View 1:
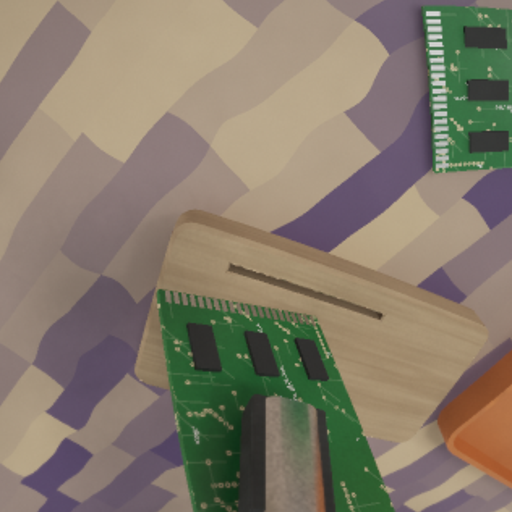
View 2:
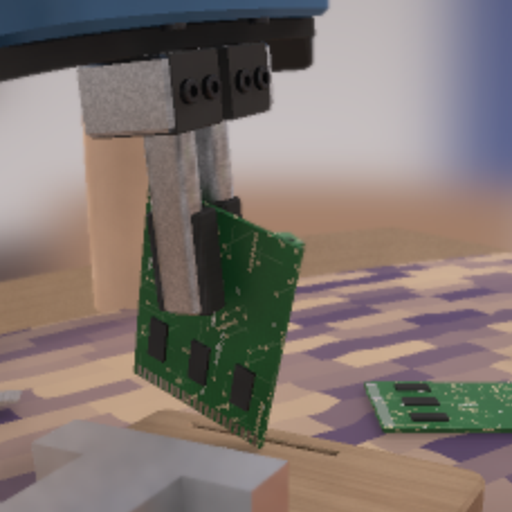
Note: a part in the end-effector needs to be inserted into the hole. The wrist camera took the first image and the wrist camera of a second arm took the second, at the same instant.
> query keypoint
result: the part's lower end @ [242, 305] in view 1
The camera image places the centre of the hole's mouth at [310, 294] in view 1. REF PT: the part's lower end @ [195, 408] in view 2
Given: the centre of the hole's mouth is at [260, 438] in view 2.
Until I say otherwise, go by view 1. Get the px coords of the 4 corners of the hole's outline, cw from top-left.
[230, 264], [384, 315], [380, 321], [227, 271]

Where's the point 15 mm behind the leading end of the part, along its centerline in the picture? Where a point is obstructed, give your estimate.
[257, 353]

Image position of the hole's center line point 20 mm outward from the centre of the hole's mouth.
[320, 338]

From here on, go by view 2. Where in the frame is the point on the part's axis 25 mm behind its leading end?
[205, 331]

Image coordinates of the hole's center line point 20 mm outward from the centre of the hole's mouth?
[258, 366]

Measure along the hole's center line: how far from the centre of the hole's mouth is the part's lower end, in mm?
7.2 mm

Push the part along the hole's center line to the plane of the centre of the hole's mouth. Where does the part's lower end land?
[197, 433]

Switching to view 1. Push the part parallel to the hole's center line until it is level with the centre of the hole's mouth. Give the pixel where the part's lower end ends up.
[242, 290]

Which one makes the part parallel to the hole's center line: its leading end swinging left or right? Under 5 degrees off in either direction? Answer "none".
Right

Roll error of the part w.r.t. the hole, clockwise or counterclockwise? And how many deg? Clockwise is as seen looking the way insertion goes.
5 degrees clockwise

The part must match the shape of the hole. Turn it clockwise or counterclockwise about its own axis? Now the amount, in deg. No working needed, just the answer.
5 degrees counterclockwise

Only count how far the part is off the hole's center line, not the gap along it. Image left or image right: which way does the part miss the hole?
Image left

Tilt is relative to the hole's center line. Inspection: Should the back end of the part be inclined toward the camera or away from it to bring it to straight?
The back end should be inclined 19° toward the camera.

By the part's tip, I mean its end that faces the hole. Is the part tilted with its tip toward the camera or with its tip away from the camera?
It's tilted 19° with its tip toward the camera.

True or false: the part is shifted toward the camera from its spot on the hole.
True

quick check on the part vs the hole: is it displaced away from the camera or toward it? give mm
toward the camera, 3.6 mm

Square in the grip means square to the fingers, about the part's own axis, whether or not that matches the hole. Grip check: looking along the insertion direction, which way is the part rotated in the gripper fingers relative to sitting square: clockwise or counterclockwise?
Clockwise

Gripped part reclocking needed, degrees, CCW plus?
+6°

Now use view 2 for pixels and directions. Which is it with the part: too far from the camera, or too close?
Too far from the camera, 4.9 mm.

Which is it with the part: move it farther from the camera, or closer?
Move it closer to the camera, 4.9 mm.
